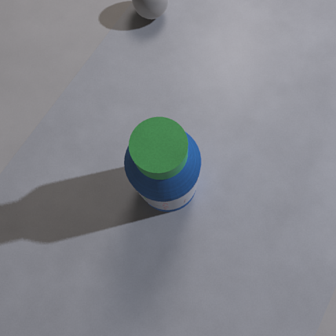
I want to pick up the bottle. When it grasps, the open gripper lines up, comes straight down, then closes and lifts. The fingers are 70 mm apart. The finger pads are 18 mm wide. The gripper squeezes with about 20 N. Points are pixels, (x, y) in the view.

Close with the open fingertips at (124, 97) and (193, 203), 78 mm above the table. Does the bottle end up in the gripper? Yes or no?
Yes
